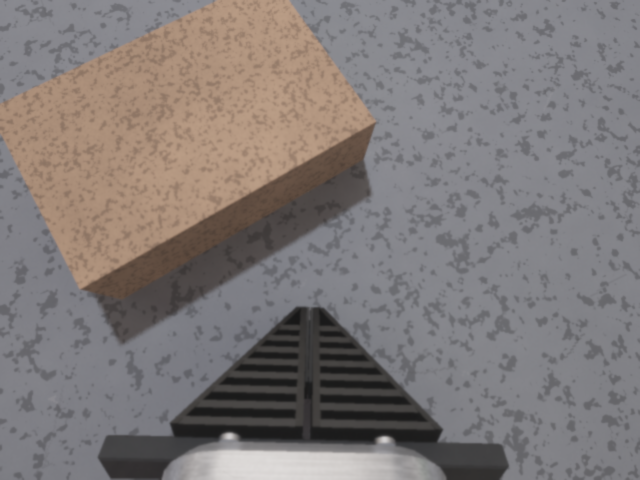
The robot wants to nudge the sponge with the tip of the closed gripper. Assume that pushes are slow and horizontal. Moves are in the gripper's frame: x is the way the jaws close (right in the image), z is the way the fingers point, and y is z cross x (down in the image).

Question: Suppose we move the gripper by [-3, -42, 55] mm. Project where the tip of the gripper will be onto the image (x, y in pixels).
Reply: [306, 126]

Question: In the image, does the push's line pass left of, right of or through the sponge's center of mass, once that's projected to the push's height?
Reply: Right of it

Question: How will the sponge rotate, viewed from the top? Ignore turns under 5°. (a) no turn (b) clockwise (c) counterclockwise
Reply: c

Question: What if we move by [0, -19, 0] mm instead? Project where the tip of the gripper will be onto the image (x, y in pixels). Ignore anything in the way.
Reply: [311, 274]

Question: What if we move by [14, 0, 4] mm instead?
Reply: [349, 309]

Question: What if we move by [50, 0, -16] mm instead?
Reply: [472, 362]

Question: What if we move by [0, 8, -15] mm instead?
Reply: [307, 368]
